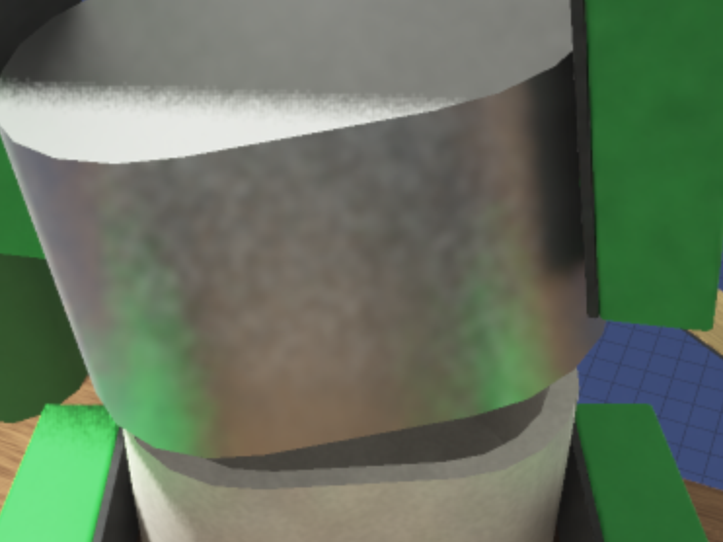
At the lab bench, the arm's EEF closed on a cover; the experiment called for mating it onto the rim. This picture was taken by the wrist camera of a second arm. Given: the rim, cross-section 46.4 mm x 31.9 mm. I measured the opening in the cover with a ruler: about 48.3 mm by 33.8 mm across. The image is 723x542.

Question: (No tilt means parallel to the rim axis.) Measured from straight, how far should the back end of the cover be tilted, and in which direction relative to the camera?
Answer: 3.0°, toward the camera

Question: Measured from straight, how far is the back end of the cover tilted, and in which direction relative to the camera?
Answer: 3.0°, away from the camera

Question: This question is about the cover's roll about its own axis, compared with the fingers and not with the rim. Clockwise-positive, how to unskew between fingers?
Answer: +25.1°

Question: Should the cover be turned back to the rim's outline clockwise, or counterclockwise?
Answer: clockwise

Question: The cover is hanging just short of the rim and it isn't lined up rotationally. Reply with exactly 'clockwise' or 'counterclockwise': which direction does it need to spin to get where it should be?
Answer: clockwise

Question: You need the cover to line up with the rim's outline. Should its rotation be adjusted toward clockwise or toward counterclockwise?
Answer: It should be adjusted toward clockwise.

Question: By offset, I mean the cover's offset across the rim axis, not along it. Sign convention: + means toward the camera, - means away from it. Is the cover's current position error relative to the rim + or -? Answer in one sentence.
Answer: The error is -.

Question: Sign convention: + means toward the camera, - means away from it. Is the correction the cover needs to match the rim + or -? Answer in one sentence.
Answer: The correction is +.

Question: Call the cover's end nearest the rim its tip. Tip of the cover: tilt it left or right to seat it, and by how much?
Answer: Left by 8.8°

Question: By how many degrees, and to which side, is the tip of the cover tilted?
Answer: 8.8° to the right
